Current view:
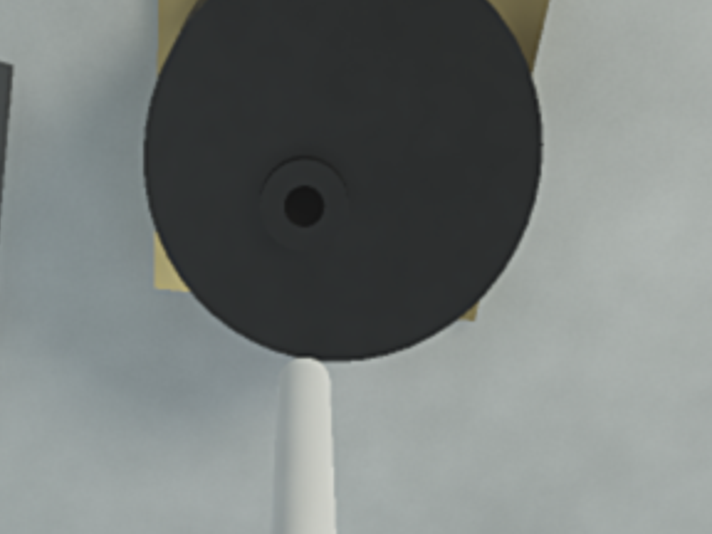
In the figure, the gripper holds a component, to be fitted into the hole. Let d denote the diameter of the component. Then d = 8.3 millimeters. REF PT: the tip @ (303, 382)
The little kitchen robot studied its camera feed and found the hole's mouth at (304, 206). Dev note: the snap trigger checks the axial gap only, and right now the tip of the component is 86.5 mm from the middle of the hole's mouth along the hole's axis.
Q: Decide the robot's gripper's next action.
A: It's lined up and straight, so guide it straight in.
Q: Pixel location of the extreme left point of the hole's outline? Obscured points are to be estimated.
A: (284, 206)
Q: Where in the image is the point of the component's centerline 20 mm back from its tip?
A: (303, 446)
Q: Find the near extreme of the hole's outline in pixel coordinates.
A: (304, 185)
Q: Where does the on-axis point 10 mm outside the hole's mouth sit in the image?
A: (304, 221)
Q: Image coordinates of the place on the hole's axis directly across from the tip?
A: (303, 383)
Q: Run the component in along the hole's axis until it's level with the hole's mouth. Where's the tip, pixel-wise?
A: (304, 205)
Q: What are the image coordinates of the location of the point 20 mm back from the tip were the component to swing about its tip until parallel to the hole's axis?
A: (303, 446)
